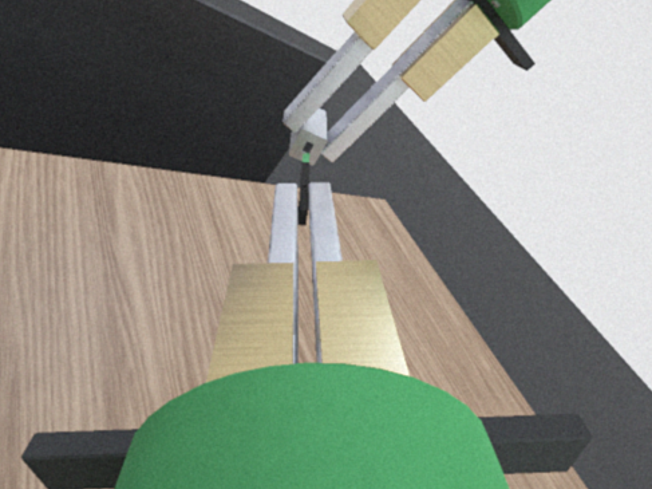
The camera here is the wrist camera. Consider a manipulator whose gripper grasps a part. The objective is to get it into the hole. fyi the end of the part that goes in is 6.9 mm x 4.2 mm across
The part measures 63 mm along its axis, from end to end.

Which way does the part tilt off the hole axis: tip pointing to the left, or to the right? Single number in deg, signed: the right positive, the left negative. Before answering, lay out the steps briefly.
Tip at (305, 158)
50 mm back along its center line: (303, 202)
If it were straight, that would be at (303, 206)
The difference has a component of 0.1 px to the left
At about 1.91 px/mm, that's 0.1 / 1.91 = 0.1 mm
Its rear end leans asin(0.1 / 50) = 0° that way
Answer: 0
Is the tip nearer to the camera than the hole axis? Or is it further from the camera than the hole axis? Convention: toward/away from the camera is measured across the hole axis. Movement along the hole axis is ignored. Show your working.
Tip at (305, 158), hole at (307, 147)
Gap along the axis ≈ 7.4 mm
Pushed straight in, it lands at (306, 152)
Its miss has a component of 4.5 px further from the camera
Scale that way ≈ 1.36 px/mm
Offset = 4.5 / 1.36 = 3.3 mm
Answer: Further
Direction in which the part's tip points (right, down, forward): [0.02, -0.55, 0.83]
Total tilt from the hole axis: 3°
